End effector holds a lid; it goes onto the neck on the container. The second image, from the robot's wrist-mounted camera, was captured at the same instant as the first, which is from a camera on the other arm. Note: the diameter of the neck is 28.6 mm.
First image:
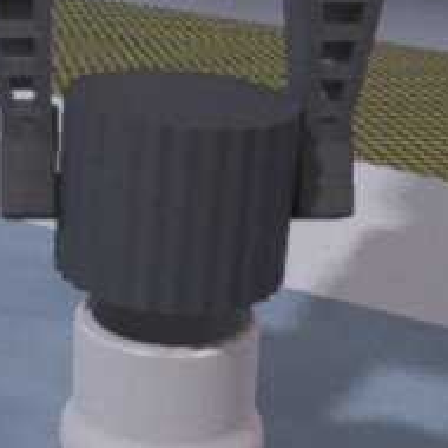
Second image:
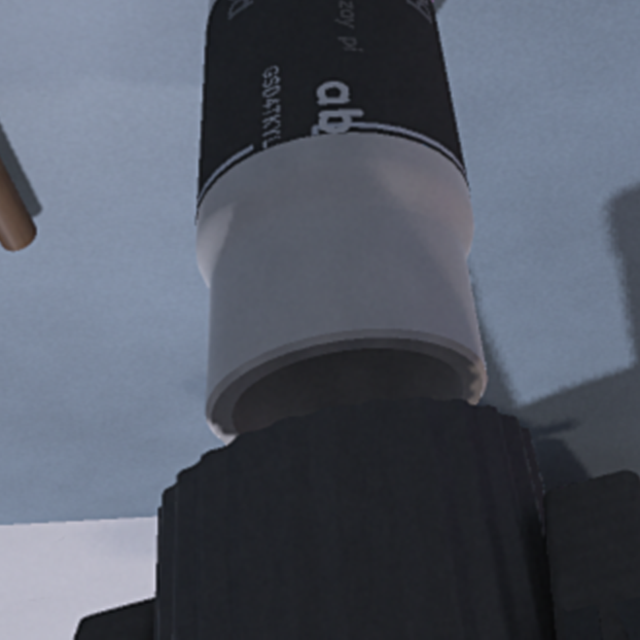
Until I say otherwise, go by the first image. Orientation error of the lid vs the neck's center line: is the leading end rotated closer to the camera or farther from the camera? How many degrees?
farther, 1°
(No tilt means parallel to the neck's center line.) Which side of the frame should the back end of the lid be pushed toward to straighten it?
Left
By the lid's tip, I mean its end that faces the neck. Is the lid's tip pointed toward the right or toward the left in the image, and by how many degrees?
Toward the left, 2°
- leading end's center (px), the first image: (168, 265)
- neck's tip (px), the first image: (167, 313)
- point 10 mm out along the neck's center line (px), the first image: (170, 253)
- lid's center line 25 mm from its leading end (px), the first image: (181, 109)
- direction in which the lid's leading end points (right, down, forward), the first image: [-0.07, 0.97, 0.25]
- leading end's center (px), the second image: (352, 485)
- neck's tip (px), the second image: (349, 406)
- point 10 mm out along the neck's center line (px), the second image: (357, 512)
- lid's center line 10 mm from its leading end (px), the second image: (364, 605)
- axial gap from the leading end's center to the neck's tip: 7.7 mm
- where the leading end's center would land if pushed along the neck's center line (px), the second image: (346, 404)
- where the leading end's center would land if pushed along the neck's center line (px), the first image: (166, 312)
